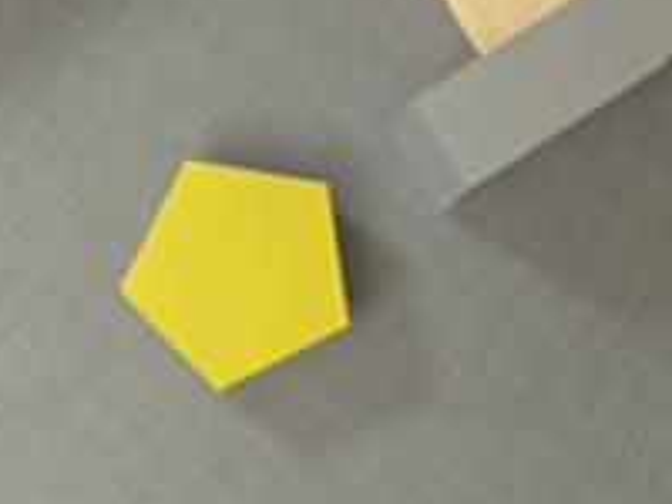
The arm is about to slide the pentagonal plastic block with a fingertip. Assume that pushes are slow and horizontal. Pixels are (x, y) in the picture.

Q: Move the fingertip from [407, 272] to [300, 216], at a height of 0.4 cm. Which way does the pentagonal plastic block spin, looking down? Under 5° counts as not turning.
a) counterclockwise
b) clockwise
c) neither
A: a
